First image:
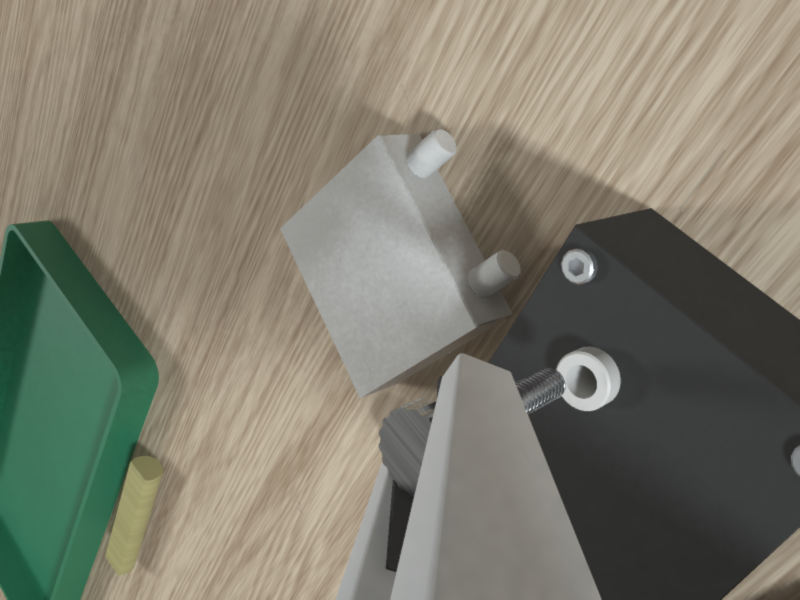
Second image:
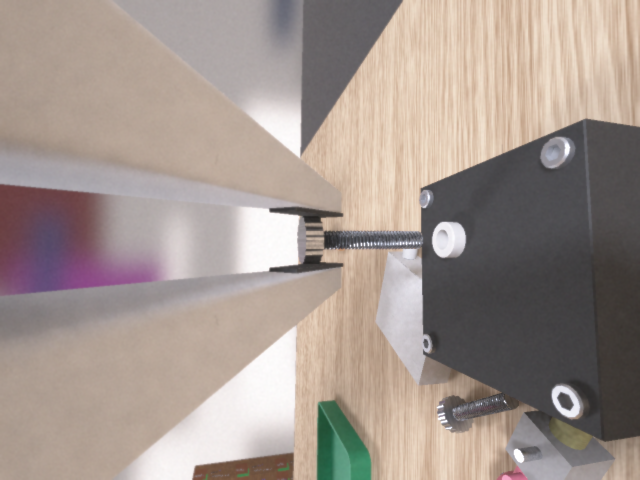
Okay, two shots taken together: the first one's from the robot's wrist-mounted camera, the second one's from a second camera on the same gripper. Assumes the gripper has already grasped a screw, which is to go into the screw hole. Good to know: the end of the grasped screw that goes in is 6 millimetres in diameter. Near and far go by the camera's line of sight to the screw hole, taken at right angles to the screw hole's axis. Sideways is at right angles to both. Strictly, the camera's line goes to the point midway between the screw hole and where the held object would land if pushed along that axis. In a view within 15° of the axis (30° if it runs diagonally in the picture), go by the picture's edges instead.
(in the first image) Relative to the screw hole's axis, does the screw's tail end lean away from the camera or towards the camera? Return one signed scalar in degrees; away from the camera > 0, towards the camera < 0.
1

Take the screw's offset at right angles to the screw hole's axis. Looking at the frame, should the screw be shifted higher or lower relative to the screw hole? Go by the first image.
Lower

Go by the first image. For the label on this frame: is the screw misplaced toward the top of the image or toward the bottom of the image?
Top

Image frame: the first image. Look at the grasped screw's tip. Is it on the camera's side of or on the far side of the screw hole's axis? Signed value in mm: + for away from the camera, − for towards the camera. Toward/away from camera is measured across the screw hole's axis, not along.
1

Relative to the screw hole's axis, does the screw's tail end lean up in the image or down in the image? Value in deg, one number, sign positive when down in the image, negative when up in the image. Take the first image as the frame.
1
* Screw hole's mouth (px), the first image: (581, 381)
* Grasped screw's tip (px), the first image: (552, 382)
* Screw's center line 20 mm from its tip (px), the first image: (487, 415)
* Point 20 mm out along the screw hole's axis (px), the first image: (523, 411)
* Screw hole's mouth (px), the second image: (442, 239)
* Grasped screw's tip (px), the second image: (418, 240)
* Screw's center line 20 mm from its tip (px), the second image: (360, 240)
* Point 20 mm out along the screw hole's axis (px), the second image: (385, 237)
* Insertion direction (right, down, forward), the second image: [0.97, 0.03, 0.24]
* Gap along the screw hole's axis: 7 mm
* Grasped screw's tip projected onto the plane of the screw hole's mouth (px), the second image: (437, 240)
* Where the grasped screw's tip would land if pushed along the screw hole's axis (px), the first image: (571, 373)
